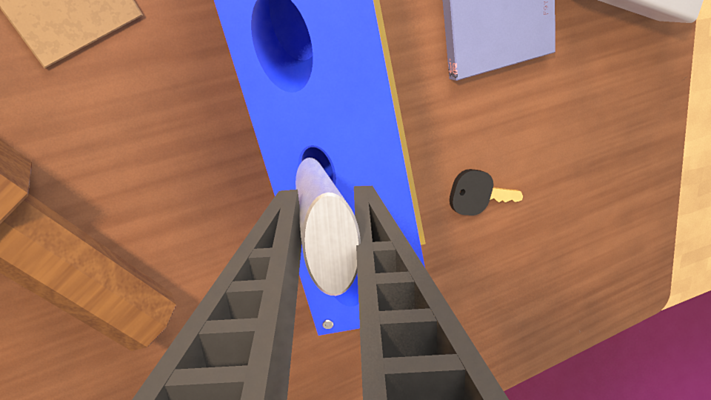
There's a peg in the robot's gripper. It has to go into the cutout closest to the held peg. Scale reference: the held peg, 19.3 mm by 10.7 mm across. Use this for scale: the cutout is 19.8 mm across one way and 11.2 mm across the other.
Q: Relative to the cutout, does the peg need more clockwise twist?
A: No.
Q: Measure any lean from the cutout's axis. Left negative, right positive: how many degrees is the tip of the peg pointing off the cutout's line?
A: -3°
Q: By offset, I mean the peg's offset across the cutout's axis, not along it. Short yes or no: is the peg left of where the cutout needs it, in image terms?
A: Yes
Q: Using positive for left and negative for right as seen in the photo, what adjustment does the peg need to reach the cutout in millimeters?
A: -1.4 mm
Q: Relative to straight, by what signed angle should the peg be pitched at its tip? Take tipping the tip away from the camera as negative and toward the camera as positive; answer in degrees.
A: +19°
